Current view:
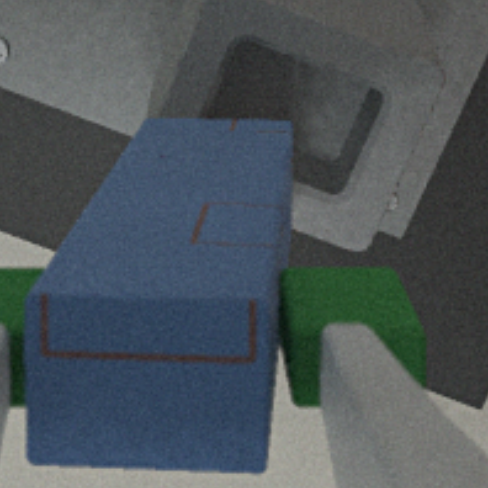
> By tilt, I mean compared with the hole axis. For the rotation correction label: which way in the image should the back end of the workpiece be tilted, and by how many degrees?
Right, 3°
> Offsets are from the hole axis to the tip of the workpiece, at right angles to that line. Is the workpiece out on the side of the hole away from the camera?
Yes
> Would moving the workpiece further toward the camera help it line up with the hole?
Yes
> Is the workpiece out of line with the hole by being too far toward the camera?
No
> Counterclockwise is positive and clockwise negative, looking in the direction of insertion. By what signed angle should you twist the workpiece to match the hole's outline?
-22°
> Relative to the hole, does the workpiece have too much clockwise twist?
No.
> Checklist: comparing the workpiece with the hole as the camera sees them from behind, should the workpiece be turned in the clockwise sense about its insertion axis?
Yes
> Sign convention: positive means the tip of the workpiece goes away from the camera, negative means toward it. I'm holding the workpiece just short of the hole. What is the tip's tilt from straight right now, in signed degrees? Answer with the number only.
9
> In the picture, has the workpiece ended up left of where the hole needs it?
Yes
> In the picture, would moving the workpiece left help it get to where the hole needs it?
No
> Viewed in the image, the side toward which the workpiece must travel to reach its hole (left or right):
Right
